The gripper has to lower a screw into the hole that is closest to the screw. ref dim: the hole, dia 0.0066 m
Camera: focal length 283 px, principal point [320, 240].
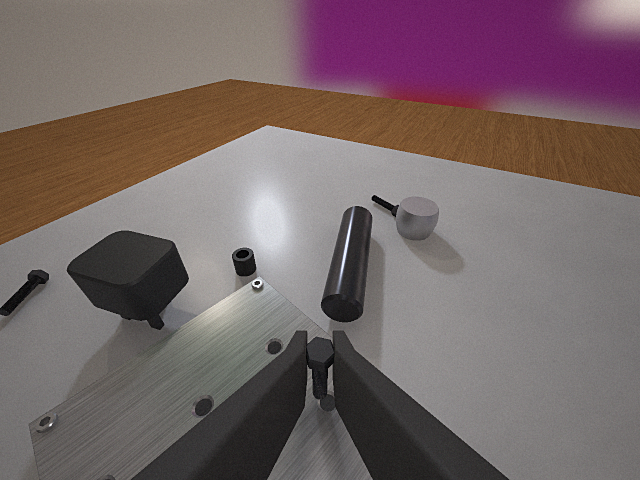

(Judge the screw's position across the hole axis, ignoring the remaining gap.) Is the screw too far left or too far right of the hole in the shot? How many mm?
Left, 3 mm
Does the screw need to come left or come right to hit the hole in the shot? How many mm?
Right, 3 mm
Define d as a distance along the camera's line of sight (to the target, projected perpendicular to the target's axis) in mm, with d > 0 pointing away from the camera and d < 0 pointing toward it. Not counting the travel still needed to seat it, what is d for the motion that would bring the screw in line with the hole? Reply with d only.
-2
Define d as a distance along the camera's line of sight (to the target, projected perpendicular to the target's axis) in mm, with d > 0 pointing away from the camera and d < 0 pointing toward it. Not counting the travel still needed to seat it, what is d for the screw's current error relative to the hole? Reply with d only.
2
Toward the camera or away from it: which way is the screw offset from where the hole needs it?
Away
